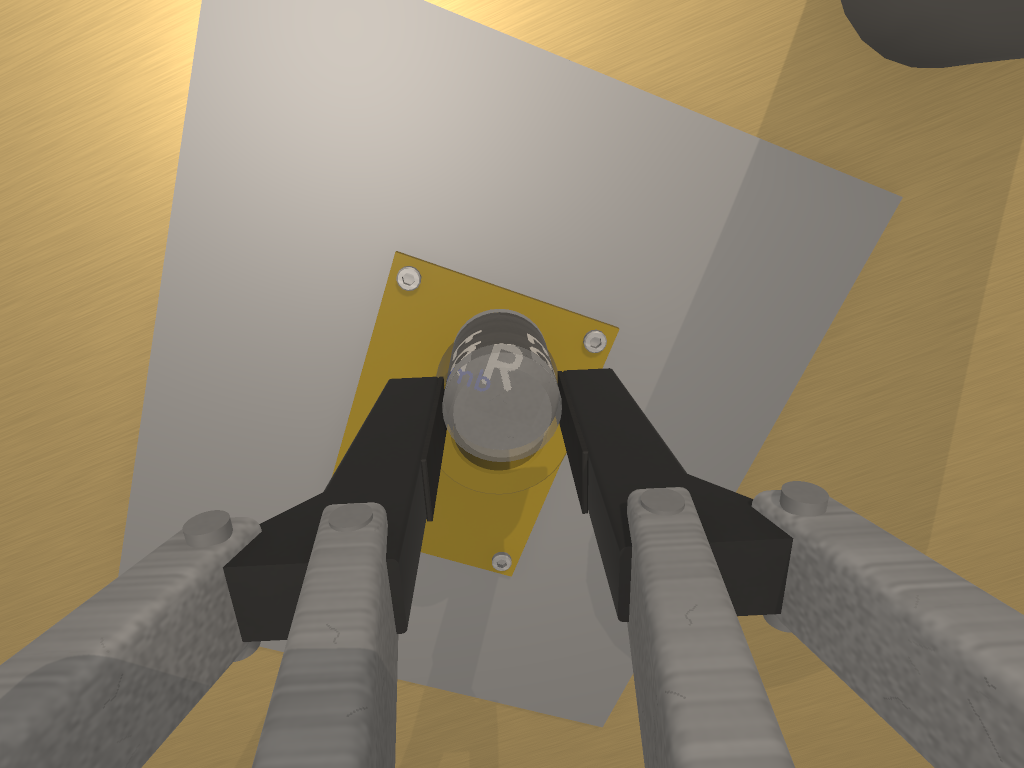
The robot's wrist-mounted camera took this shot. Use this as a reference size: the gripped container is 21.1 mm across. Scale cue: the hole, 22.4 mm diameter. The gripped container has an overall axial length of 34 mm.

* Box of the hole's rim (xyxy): [453, 389, 544, 471]
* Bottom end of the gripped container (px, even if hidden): (499, 352)
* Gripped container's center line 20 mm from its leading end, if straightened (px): (501, 384)
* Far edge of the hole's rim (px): (500, 471)
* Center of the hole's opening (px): (499, 431)
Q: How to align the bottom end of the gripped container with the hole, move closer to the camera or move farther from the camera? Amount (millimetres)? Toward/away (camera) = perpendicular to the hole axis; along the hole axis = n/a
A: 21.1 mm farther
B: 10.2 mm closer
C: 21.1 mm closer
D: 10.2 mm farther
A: A
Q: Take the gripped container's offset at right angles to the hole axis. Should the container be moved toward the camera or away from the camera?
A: away from the camera
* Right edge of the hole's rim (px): (544, 429)
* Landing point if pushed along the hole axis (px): (499, 349)
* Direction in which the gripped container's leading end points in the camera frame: [-0.03, -0.37, 0.93]
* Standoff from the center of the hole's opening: 2.3 mm
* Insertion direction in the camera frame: [-0.03, -0.37, 0.93]
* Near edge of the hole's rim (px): (497, 389)
